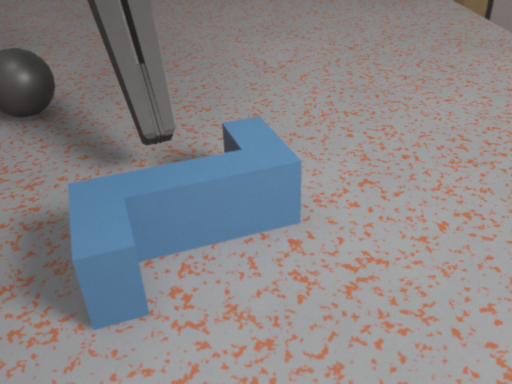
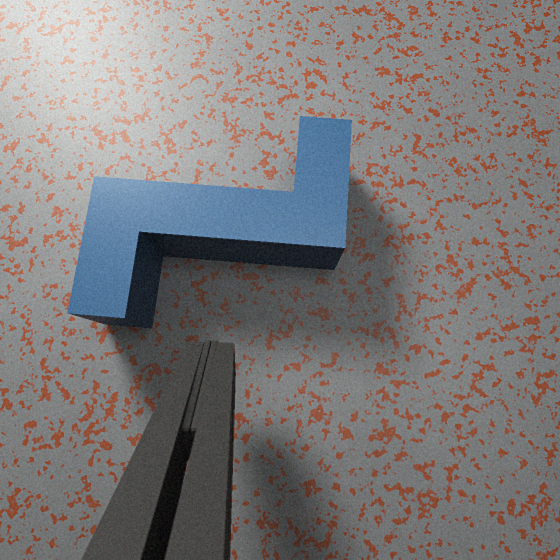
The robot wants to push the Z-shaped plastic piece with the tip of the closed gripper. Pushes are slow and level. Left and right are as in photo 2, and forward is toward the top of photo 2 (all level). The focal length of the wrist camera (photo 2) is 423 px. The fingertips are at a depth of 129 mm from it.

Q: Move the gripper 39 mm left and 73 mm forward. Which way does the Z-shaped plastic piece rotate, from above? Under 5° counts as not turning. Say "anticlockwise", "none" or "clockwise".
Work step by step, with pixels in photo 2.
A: The push goes from [213, 354] to [106, 137].
In photo 2, it goes mostly up.
The center of mass is at [223, 226]. Projected to the push's height, it's at [220, 218].
The push's line passes left of the center of mass.
Pushing up, left of the center of mass, turns it clockwise.
Answer: clockwise
